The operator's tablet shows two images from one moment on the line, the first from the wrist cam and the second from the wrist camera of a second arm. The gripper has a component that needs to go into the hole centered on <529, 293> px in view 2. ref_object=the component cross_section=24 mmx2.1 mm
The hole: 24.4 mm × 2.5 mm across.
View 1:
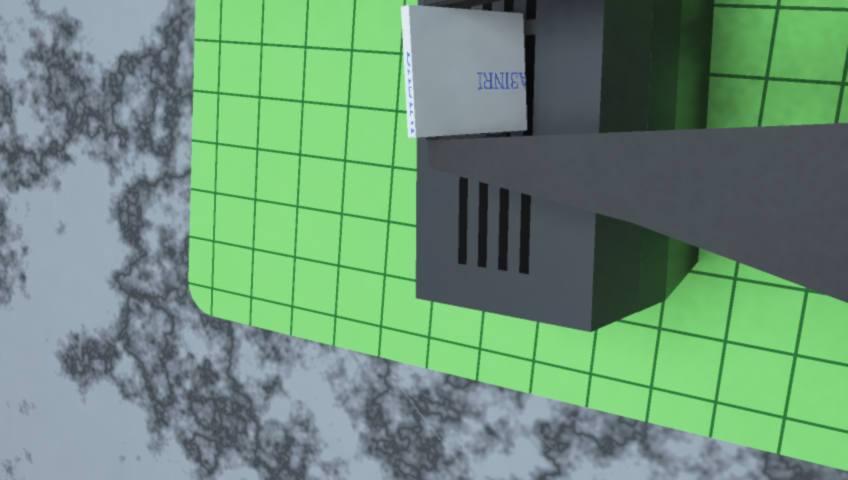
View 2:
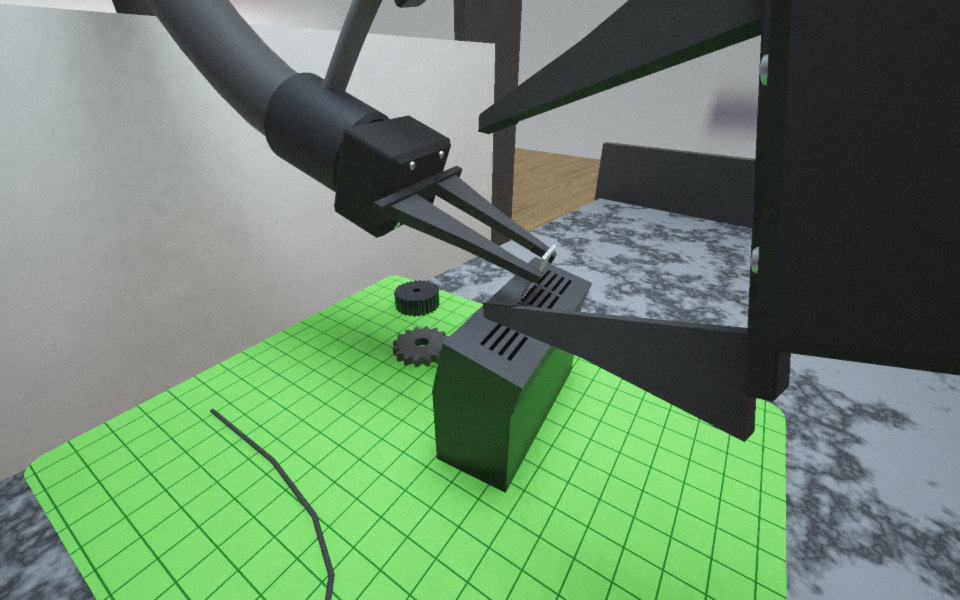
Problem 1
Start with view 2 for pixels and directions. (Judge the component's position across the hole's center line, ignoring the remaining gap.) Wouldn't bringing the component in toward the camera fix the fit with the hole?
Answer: No

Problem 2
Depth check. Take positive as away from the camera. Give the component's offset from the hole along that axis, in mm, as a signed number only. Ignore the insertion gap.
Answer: -4

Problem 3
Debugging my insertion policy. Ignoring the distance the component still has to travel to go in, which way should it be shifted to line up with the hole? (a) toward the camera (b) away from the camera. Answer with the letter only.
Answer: b

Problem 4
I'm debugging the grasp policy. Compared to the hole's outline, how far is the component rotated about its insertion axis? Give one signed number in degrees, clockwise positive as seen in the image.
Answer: -3°

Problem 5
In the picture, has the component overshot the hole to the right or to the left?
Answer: It has overshot to the left.

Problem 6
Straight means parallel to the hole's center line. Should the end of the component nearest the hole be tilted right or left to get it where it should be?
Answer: right
